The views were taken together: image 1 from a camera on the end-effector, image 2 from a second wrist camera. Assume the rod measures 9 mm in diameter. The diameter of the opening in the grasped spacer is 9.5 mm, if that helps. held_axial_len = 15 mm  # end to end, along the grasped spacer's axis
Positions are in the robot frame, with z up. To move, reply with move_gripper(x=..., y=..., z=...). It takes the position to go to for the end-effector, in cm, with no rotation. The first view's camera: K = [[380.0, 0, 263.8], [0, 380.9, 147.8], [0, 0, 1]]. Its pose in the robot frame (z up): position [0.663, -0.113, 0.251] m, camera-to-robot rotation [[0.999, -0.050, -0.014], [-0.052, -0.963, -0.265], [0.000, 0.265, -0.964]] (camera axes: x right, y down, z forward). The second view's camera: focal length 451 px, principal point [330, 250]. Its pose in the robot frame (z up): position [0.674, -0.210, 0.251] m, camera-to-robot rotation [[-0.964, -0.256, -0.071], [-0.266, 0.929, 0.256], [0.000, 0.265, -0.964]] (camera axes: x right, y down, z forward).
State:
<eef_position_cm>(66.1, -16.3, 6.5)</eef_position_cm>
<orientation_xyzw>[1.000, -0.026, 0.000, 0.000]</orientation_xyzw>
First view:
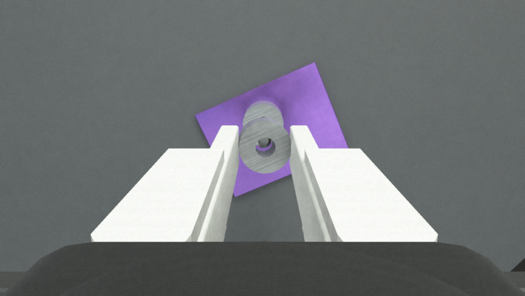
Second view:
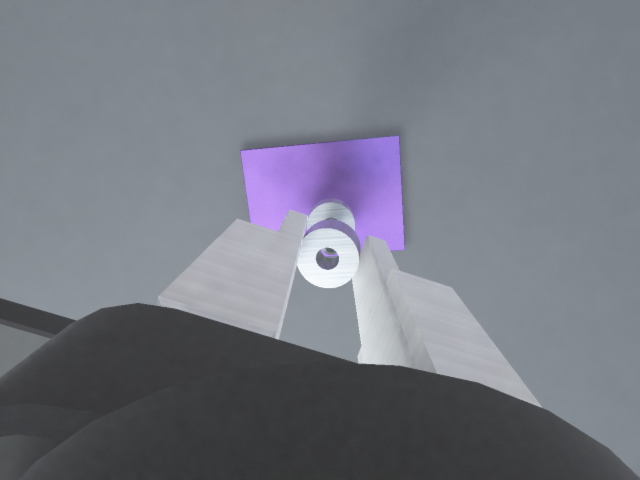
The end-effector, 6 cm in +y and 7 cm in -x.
move_gripper(x=59.1, y=-10.3, z=6.5)
